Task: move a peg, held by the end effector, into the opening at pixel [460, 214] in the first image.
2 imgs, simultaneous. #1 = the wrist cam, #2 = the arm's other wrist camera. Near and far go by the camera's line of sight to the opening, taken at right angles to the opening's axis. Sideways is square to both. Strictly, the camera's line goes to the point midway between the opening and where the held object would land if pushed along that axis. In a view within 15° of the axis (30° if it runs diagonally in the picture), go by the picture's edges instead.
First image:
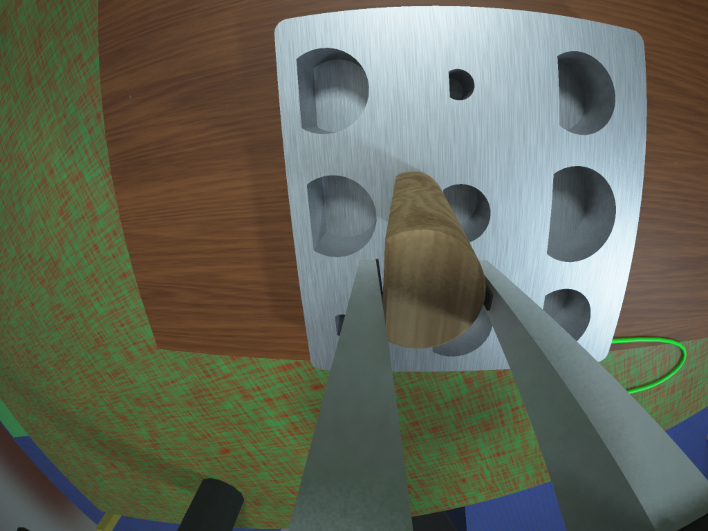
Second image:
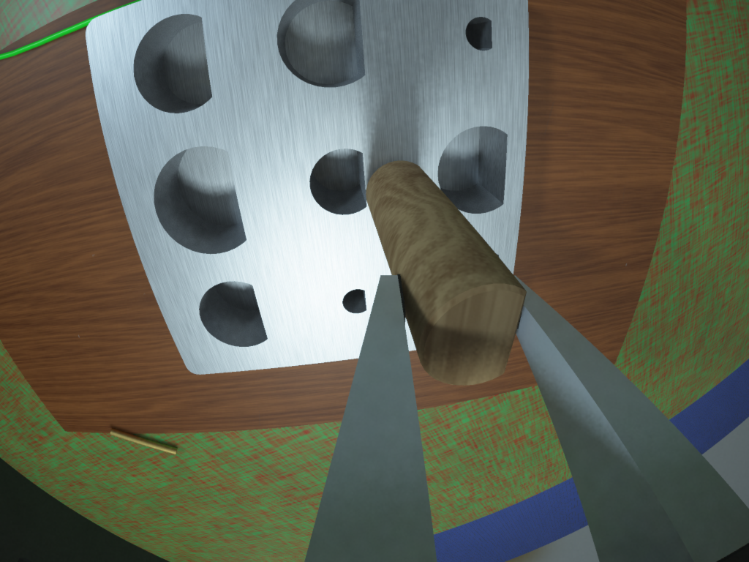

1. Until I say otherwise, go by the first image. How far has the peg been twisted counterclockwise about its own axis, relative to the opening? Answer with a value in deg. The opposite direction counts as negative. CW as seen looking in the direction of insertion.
-4.1
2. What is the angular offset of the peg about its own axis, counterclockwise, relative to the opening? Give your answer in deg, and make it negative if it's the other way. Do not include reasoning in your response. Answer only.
-4.1
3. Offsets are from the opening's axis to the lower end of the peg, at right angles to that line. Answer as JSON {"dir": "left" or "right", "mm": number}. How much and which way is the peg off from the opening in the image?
{"dir": "left", "mm": 27.8}
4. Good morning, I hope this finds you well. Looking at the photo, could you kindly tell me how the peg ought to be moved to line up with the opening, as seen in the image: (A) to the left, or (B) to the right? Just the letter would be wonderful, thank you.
B
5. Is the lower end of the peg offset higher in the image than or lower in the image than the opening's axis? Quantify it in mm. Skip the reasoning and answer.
Higher, 6.3 mm
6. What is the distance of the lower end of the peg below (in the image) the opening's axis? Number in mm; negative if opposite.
-6.3
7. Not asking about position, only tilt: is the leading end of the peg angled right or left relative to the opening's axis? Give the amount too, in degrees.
Right, 0.3°
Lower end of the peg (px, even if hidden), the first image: (412, 201)
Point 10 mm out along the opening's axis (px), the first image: (463, 219)
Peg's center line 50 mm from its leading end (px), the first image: (415, 225)
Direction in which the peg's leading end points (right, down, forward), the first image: [0.13, -0.37, 0.92]
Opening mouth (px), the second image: (344, 182)
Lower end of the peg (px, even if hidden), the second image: (398, 192)
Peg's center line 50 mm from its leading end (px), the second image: (422, 232)
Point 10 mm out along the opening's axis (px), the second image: (345, 188)
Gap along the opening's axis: 0.3 mm
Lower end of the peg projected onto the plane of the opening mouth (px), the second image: (398, 192)
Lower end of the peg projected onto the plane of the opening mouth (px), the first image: (412, 201)
